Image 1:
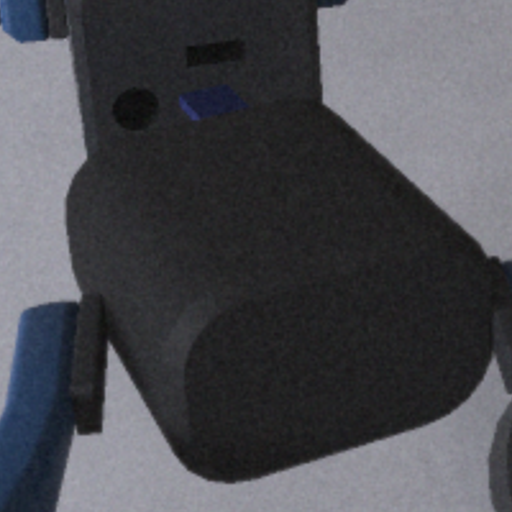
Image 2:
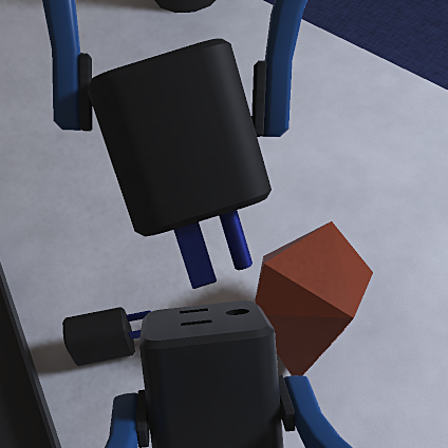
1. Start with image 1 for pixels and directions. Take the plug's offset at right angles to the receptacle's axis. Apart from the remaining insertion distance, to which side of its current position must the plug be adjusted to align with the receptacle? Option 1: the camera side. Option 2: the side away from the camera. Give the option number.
1
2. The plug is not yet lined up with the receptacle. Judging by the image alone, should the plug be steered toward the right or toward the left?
Toward the right
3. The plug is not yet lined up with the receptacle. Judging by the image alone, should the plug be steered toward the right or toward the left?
Toward the right
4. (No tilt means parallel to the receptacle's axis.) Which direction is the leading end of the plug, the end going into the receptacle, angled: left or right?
left
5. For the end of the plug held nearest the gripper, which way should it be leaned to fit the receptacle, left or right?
left
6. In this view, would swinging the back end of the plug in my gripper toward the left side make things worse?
No
